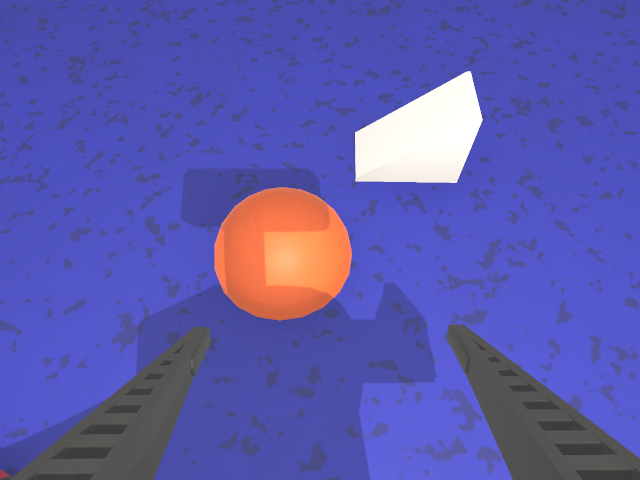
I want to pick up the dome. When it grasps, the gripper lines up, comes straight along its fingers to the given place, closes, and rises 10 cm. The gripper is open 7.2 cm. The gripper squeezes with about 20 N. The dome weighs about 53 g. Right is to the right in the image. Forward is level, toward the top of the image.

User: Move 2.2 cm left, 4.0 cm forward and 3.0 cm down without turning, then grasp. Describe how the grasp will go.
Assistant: The fingers miss it, and close on air.
